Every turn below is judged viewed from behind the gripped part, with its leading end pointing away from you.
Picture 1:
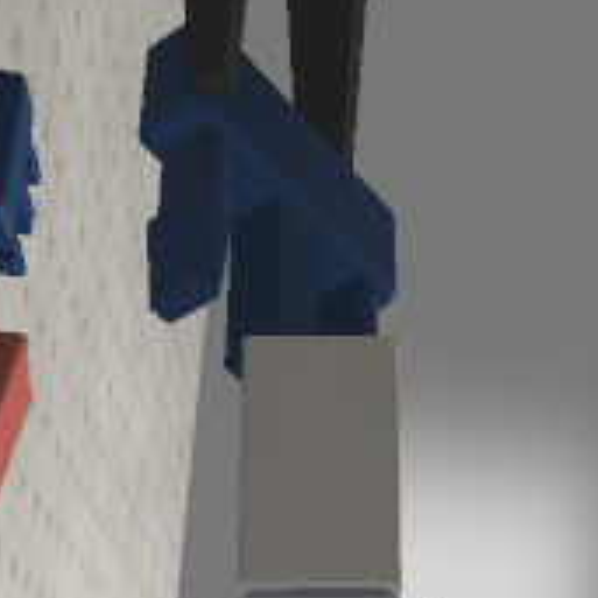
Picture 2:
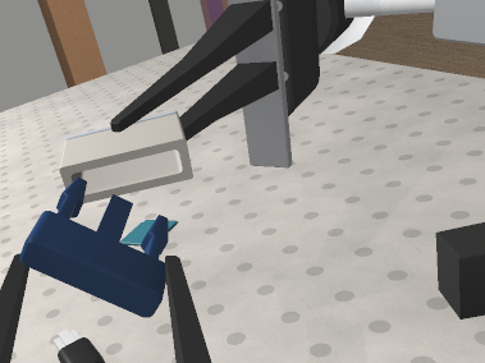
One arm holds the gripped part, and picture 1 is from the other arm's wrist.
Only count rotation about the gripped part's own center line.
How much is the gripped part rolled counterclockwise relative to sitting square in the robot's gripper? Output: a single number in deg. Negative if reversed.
-20.6
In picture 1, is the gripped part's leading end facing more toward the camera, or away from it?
toward
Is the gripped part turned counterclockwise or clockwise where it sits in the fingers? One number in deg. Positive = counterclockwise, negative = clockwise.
-20.6
